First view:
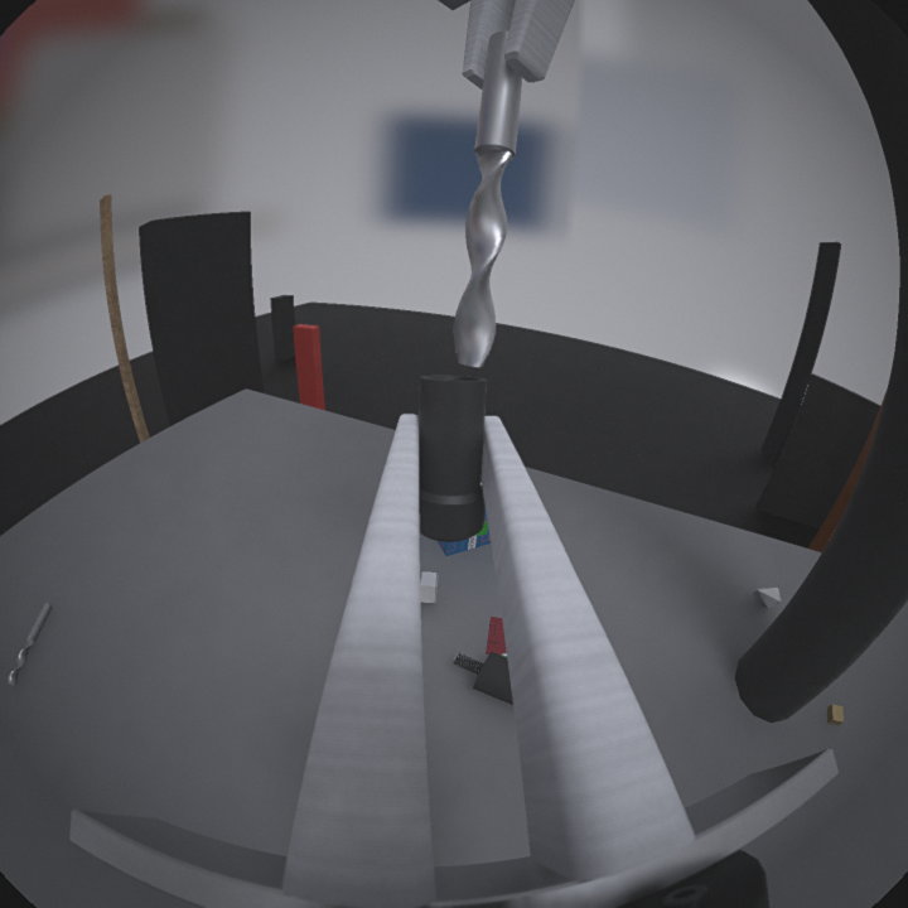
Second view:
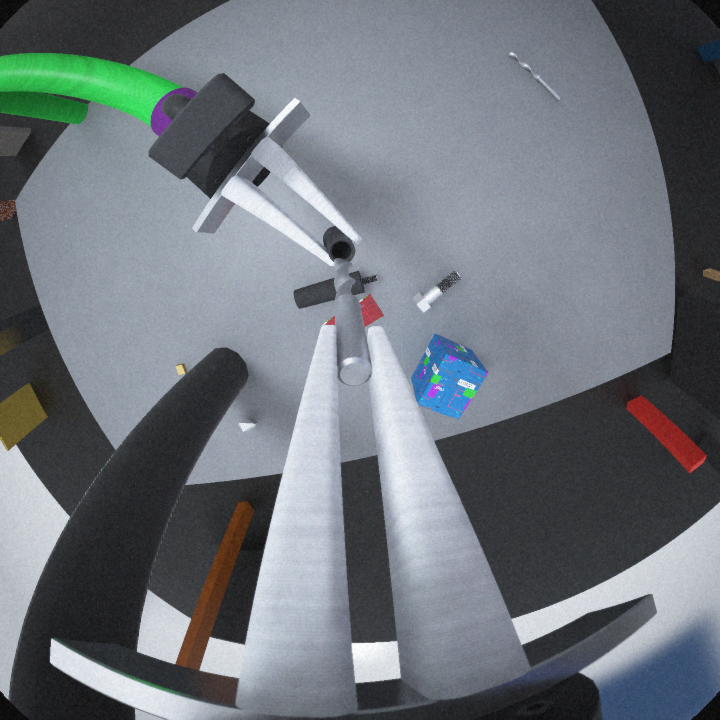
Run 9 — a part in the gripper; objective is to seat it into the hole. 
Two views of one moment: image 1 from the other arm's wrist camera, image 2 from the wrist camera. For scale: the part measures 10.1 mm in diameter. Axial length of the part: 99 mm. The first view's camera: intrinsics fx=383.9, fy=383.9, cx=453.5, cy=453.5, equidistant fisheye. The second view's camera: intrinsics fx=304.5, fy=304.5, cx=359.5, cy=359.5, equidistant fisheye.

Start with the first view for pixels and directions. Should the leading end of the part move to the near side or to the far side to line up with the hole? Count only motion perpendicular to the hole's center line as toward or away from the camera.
Near side
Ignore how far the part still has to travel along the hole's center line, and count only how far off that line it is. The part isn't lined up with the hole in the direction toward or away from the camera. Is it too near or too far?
Too far
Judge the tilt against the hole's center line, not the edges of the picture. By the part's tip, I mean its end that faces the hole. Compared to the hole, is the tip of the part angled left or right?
Left.
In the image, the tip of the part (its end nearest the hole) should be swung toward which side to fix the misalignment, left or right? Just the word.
right
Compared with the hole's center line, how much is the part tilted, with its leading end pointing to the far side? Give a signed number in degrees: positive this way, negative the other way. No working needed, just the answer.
1
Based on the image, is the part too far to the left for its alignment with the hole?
No
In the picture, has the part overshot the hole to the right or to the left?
It has overshot to the right.
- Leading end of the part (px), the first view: (470,364)
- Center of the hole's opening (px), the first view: (453,378)
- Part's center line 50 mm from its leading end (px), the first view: (492,170)
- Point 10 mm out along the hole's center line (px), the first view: (455,334)
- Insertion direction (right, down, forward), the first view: [-0.04, 0.96, 0.28]
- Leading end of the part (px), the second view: (342,263)
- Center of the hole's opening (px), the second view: (341,251)
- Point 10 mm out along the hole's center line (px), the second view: (343,255)
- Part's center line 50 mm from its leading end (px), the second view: (346,300)
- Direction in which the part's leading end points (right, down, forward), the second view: [-0.08, -0.58, 0.81]
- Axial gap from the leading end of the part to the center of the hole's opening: 3.0 mm
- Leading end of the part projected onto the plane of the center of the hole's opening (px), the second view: (342,261)
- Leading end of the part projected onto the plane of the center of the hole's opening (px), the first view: (469,377)
